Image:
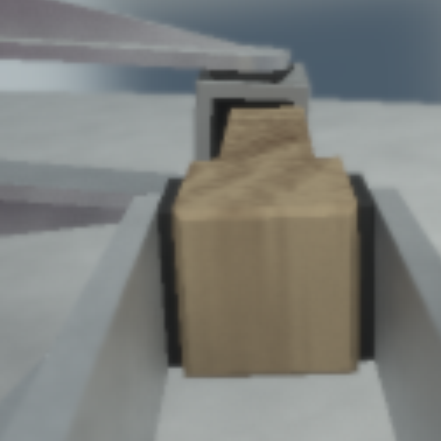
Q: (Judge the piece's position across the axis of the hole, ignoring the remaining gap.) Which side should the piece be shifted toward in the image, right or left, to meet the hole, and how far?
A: Left, 3.7 mm
